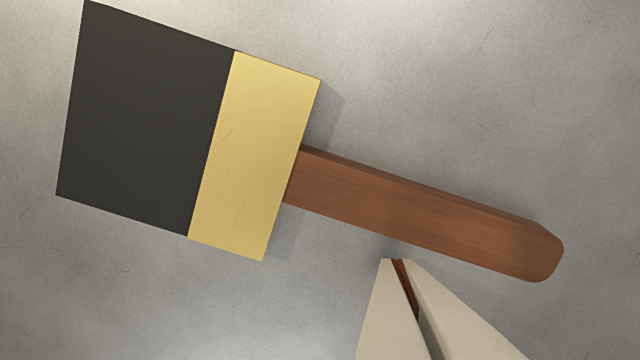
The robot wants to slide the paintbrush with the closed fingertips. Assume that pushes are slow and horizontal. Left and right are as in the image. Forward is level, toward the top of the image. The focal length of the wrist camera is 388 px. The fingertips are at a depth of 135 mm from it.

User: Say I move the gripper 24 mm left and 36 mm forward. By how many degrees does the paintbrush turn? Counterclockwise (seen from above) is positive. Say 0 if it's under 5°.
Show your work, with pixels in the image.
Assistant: The push goes from (394, 279) to (327, 179).
In the image, it goes mostly up.
The center of mass is at (267, 163).
The push's line passes right of the center of mass.
Pushing up, right of the center of mass, turns it counterclockwise.
Answer: 17
